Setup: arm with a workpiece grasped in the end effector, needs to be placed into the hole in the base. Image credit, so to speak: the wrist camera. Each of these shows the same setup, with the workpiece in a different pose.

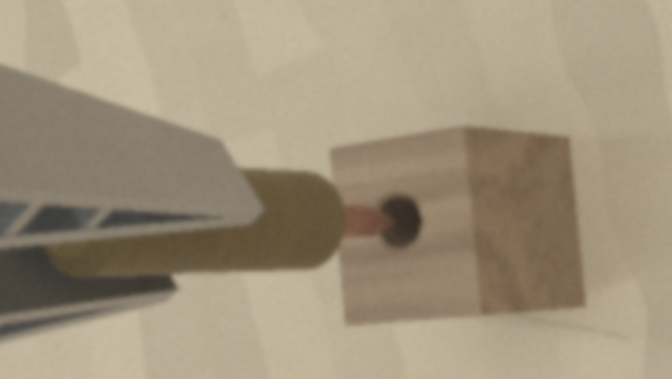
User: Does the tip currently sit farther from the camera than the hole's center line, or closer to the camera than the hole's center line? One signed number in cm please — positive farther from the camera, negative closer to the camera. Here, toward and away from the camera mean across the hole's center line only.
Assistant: 0.00
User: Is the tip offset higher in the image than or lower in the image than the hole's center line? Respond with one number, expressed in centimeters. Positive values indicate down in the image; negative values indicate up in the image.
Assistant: 0.00
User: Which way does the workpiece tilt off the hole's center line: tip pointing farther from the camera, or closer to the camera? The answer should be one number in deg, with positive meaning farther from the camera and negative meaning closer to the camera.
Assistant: 0
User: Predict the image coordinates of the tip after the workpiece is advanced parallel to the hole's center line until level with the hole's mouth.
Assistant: [396, 222]
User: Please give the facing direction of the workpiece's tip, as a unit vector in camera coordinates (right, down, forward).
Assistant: [0.66, -0.01, 0.75]

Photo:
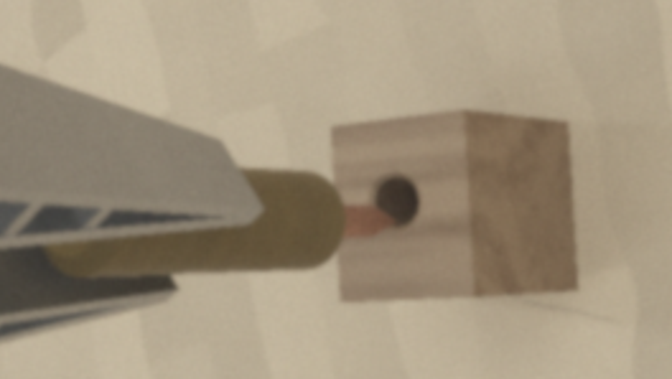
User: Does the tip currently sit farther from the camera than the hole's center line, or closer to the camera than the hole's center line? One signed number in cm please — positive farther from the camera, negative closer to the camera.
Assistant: -0.16
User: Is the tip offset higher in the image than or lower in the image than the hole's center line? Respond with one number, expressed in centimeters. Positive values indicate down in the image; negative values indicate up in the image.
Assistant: +0.25
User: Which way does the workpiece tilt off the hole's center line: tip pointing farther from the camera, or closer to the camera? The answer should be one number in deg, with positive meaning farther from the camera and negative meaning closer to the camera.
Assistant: 0
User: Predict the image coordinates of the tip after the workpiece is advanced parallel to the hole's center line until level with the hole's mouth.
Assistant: [404, 221]
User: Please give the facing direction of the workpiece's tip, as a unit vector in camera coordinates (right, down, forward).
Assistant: [0.66, -0.01, 0.75]

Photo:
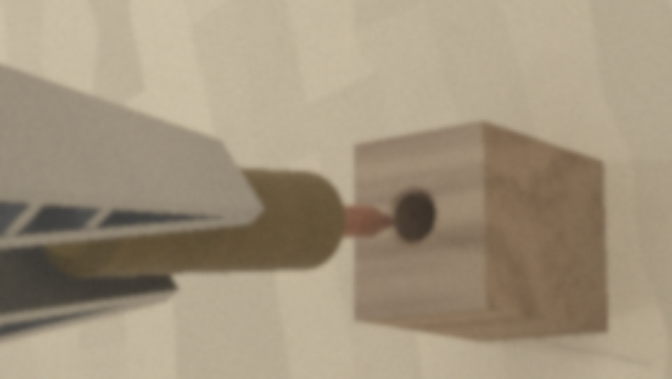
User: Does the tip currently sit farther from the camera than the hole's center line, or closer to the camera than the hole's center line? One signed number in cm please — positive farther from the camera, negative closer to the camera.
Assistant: +0.14
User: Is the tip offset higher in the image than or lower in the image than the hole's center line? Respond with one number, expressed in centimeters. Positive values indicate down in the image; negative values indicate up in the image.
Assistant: +0.12
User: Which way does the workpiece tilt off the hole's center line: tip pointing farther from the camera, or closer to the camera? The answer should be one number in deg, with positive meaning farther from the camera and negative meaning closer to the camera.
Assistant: +7
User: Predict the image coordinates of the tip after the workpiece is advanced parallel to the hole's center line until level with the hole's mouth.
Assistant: [401, 223]
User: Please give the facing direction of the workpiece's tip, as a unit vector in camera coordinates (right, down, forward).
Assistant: [0.66, -0.01, 0.75]

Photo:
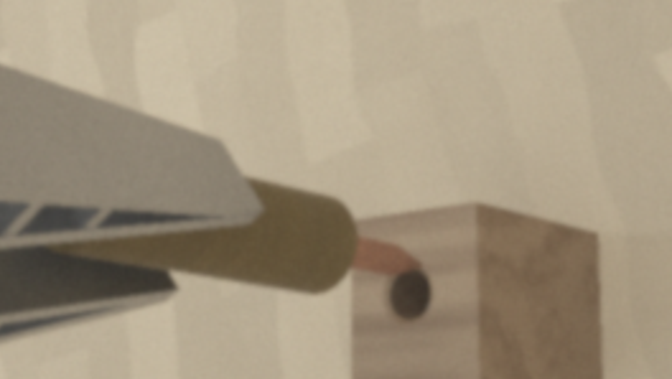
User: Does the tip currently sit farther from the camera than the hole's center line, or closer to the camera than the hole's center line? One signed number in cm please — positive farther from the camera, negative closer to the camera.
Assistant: -0.46
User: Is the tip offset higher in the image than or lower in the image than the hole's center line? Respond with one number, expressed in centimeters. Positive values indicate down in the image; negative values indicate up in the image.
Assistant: -0.39
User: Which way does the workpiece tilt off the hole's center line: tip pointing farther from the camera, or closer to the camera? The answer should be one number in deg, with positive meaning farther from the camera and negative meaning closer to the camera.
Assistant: 0
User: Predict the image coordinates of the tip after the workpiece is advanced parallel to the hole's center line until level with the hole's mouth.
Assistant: [442, 269]
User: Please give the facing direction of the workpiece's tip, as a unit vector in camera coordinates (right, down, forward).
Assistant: [0.73, 0.13, 0.67]

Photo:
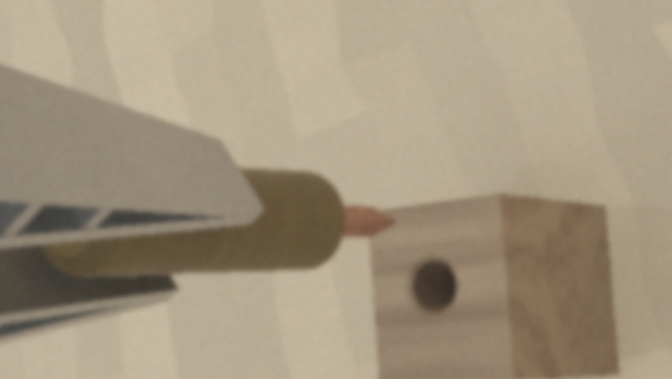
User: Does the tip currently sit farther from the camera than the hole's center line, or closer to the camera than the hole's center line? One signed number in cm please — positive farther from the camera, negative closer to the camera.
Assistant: +0.20
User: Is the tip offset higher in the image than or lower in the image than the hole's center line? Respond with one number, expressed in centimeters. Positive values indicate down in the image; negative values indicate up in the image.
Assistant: -0.80
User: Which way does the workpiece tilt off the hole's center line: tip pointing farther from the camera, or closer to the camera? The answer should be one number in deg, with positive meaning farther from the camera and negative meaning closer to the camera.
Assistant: +2
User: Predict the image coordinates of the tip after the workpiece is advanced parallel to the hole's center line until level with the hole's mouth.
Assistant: [422, 224]
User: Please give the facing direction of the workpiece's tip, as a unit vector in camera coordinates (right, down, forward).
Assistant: [0.66, -0.01, 0.75]

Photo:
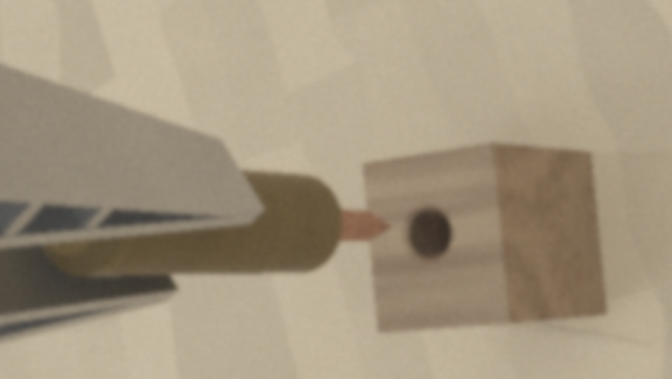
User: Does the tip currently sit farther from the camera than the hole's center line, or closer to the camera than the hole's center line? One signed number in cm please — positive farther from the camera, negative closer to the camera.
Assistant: -0.13
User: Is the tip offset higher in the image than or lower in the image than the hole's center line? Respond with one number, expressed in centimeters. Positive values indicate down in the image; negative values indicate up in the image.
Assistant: -0.09
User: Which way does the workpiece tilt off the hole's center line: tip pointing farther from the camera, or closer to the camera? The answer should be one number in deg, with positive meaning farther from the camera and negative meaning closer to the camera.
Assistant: +1
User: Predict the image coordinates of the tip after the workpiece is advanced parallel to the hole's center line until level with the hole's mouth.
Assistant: [436, 227]
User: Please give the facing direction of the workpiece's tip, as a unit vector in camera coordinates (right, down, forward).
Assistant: [0.65, 0.01, 0.76]

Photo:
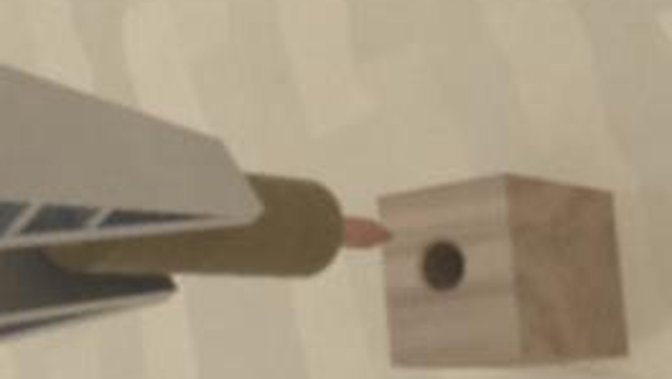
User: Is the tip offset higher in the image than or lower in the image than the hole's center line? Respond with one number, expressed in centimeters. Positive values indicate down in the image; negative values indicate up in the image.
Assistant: -0.34
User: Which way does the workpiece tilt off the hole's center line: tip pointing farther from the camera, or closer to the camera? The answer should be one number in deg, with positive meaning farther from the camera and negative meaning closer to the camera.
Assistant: +3
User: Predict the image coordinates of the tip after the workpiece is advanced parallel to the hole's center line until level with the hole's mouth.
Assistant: [442, 241]
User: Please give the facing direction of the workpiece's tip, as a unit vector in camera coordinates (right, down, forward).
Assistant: [0.66, 0.03, 0.75]

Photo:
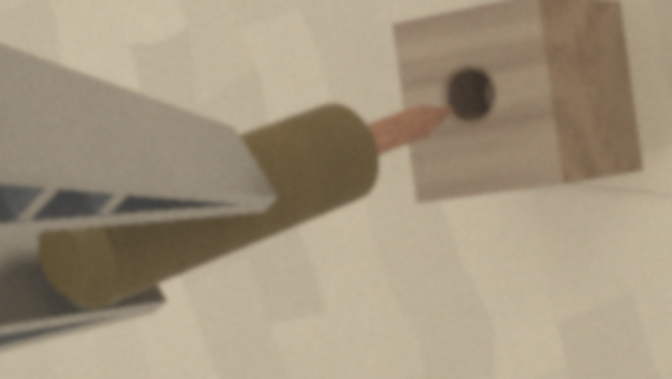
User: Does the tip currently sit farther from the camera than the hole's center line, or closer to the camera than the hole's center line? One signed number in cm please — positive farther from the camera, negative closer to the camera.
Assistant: -0.13
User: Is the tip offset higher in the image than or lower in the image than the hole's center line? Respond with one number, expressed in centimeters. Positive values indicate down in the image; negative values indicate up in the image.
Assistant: +0.16
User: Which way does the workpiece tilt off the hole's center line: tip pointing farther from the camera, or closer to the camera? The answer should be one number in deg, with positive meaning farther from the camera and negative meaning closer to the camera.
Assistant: -15
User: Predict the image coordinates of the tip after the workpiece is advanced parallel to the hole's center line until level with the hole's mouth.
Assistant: [478, 107]
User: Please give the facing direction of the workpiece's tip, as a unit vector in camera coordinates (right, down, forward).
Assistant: [0.76, -0.30, 0.58]
